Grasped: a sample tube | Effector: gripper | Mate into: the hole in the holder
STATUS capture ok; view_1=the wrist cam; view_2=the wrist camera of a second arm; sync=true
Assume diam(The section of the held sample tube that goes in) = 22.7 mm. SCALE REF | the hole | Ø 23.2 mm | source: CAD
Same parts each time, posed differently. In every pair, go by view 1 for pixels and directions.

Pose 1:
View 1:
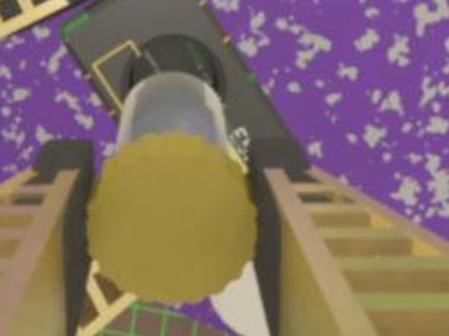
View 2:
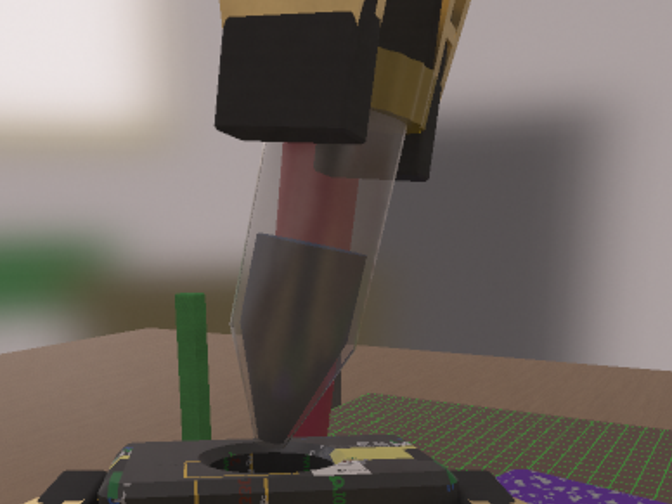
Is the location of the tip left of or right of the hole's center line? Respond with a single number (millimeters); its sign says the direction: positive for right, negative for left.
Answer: 0
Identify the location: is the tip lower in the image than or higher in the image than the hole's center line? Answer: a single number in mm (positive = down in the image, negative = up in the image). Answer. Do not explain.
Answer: 0
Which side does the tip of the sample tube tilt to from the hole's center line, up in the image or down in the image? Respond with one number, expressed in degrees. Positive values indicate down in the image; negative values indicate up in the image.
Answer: -14
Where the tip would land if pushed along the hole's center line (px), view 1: [172, 86]
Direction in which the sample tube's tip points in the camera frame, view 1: [0.04, -0.28, 0.96]

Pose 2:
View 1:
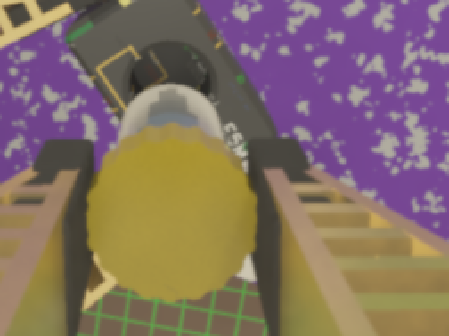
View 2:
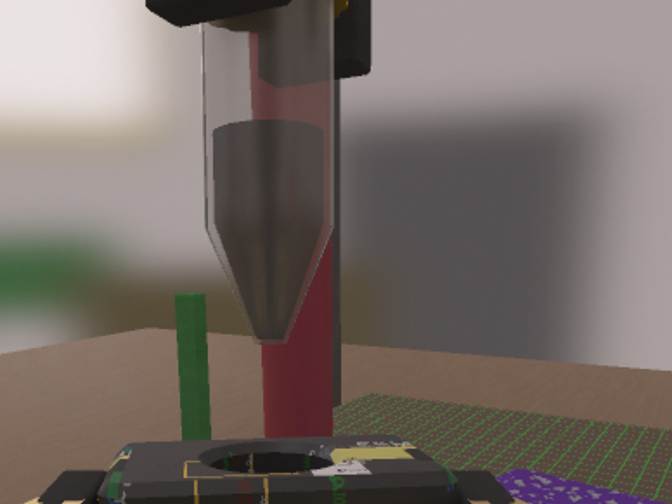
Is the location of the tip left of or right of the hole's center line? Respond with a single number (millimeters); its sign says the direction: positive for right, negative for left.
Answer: 0
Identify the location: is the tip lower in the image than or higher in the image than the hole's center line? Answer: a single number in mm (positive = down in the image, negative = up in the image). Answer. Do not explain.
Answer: 0
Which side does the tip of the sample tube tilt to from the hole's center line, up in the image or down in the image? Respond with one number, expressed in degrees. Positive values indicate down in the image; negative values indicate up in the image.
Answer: 0
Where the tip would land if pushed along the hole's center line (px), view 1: [169, 87]
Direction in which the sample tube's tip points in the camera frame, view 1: [0.03, -0.18, 0.98]

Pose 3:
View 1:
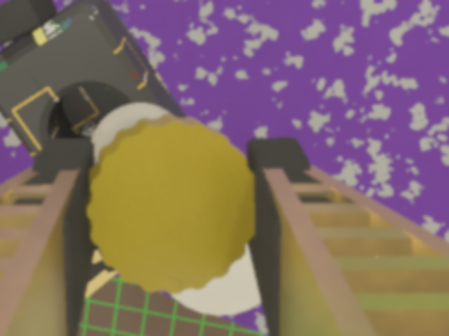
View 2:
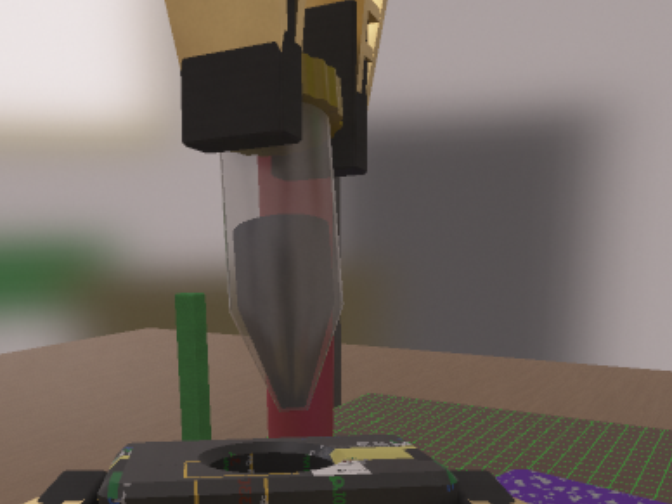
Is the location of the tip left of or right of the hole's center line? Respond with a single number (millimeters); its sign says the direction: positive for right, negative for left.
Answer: 10
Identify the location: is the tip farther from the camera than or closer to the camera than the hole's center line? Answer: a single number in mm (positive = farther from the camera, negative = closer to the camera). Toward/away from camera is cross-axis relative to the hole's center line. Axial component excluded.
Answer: -3
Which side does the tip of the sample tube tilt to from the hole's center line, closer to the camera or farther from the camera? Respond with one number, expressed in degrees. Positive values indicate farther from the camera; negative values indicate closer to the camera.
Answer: 10
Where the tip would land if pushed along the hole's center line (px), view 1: [131, 129]
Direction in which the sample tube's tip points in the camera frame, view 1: [-0.14, -0.03, 0.99]

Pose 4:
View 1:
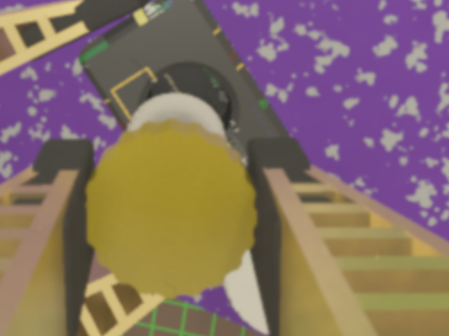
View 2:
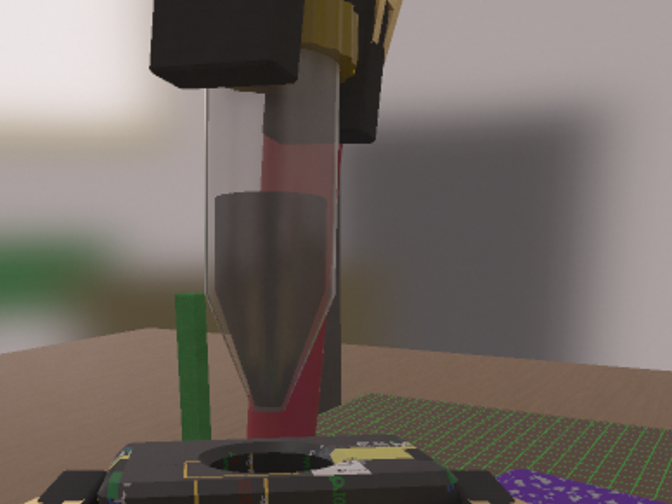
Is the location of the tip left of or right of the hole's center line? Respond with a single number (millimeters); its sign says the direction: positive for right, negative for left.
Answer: -3
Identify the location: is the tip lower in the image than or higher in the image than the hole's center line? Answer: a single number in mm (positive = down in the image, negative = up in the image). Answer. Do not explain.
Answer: 1
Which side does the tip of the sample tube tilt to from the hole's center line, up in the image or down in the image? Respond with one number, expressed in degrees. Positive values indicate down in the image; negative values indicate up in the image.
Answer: -1
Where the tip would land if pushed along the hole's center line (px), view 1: [177, 115]
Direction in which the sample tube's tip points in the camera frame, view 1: [0.06, -0.11, 0.99]

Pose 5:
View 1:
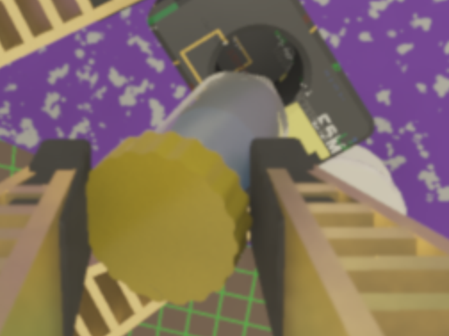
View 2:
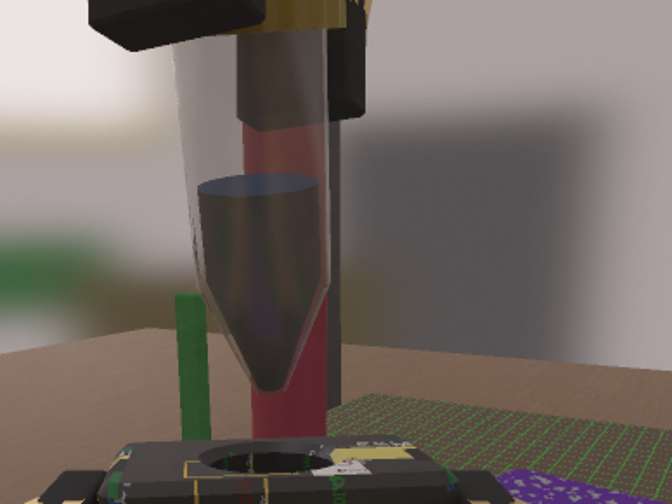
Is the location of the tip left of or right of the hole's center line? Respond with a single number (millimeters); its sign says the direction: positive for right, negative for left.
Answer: 0
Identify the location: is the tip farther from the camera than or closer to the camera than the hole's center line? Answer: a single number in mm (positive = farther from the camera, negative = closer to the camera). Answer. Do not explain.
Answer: 0
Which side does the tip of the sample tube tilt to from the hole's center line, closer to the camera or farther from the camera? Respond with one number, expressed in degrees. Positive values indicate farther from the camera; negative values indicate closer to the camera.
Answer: -2
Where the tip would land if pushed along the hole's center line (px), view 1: [259, 74]
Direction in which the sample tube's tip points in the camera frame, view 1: [0.40, -0.29, 0.87]
